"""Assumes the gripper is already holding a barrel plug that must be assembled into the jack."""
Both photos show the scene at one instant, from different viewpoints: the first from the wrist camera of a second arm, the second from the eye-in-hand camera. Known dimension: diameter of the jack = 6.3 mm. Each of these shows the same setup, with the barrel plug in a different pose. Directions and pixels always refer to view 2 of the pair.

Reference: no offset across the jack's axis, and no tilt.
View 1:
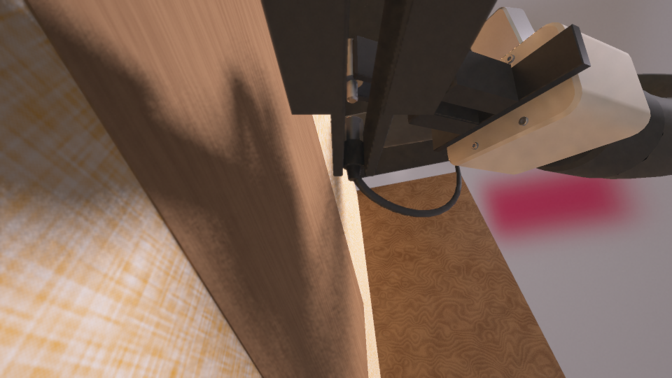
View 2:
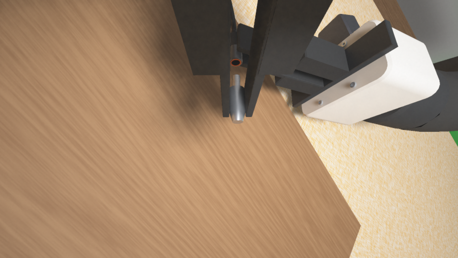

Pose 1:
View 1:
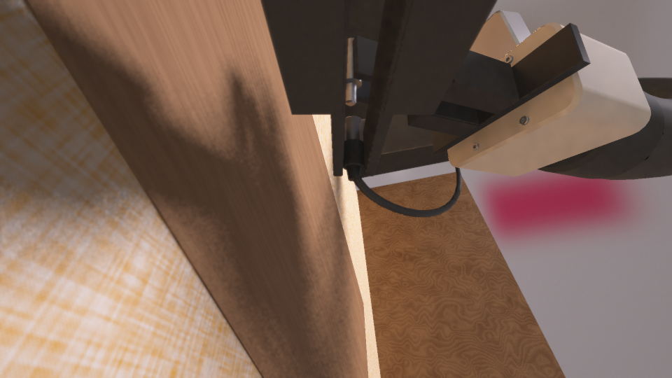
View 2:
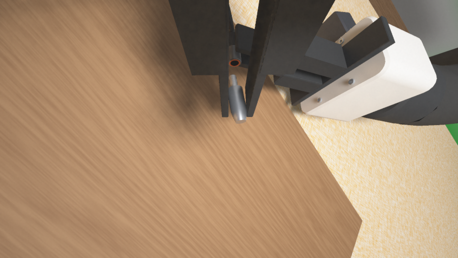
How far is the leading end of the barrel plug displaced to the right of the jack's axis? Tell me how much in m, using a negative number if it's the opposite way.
-0.002

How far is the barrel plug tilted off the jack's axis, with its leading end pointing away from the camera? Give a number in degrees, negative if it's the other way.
-1

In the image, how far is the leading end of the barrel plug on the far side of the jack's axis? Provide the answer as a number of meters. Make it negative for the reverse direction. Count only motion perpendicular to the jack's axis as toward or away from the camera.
0.000

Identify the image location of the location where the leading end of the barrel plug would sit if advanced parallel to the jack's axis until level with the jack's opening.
(231, 63)

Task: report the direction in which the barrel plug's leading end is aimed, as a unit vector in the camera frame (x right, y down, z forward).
[-0.16, -0.94, 0.31]

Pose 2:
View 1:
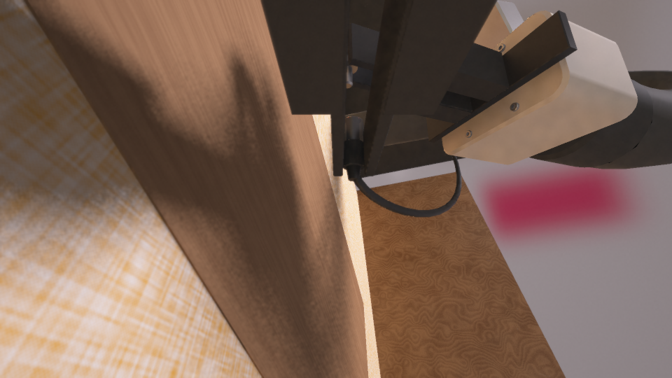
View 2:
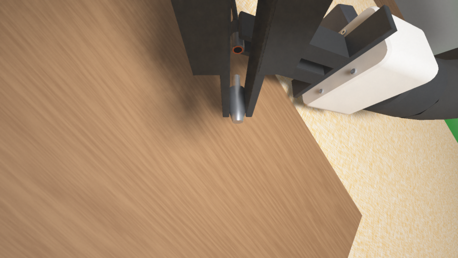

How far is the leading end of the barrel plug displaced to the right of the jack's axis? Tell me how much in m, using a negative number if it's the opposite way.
-0.002

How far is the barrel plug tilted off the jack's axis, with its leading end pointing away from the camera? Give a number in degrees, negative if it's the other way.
0

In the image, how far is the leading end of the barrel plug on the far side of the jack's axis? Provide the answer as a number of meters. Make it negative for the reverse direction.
0.001

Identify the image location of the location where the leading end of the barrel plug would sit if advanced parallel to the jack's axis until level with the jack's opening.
(234, 51)

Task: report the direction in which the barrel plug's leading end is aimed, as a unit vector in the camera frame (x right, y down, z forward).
[-0.02, -0.95, 0.32]
